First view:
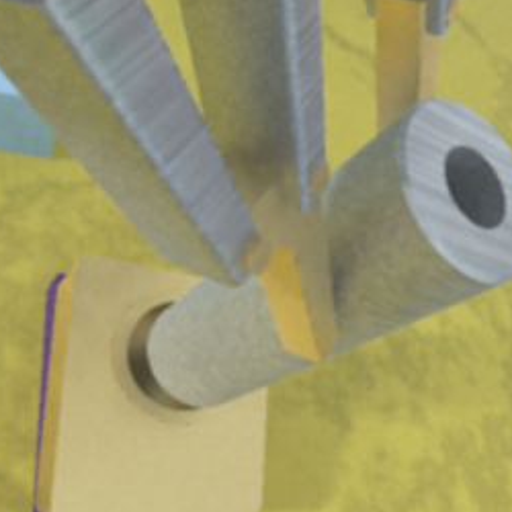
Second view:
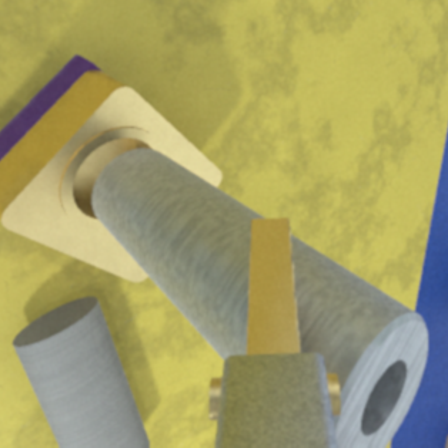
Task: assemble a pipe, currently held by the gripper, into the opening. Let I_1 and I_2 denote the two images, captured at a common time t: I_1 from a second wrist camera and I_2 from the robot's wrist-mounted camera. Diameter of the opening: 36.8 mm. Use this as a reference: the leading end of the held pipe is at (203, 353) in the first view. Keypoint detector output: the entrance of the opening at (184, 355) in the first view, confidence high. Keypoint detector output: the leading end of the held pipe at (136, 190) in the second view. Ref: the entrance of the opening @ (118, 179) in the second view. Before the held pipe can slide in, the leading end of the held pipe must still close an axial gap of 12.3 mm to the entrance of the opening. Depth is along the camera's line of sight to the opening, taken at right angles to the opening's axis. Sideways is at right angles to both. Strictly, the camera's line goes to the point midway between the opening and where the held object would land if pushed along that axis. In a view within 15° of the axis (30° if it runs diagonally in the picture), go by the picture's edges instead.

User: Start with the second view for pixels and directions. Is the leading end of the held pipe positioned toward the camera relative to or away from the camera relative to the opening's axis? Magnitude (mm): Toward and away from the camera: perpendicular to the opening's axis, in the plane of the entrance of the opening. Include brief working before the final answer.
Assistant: The second view: tip at (136, 190), opening at (118, 179)
The first view: tip at (203, 353), opening at (184, 355)
Let g be the gap along the axis, d the offset away from the second view's camera, and s the offset downward in the second view
s ≈ -1.5 mm
In the second view it looks 8.1 mm out along the axis: 0.62 g + 0.78 d + 0.01 s = 8.1
In the first view it looks 5.4 mm out along the axis: 0.36 g - 0.48 d - 0.8 s = 5.4
Solving: g = 12.4 mm, d = 0.5 mm
Final answer: 0.5 mm away
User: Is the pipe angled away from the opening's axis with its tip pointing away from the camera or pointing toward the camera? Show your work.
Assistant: Tip at (136, 190)
50 mm back along its center line: (205, 247)
If it were straight, that would be at (213, 257)
The difference has a component of 12.1 px toward the camera
At about 1.89 px/mm, that's 12.1 / 1.89 = 6.4 mm
Its tail end leans asin(6.4 / 50) = 7° that way, so its tip points away from the camera
Final answer: away
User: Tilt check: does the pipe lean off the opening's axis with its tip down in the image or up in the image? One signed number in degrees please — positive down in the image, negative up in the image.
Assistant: 1
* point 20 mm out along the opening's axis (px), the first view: (208, 347)
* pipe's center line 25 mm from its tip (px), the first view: (238, 331)
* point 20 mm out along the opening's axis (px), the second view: (142, 201)
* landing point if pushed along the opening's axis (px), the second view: (122, 177)
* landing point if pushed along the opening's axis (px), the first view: (189, 358)
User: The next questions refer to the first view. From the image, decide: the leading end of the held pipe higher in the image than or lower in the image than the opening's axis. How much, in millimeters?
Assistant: 1.3 mm lower
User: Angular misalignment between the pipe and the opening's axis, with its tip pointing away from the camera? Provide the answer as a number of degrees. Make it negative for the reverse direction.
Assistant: -4
